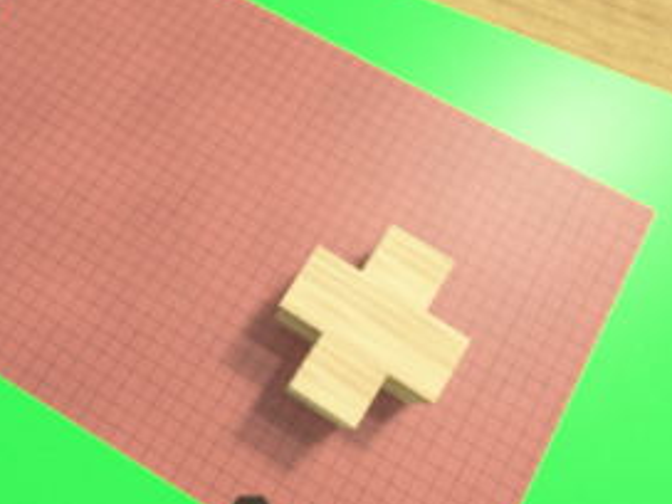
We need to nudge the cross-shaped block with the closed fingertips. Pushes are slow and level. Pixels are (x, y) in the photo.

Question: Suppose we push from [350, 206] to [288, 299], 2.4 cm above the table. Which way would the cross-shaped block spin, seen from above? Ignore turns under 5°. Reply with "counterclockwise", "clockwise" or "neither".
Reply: counterclockwise
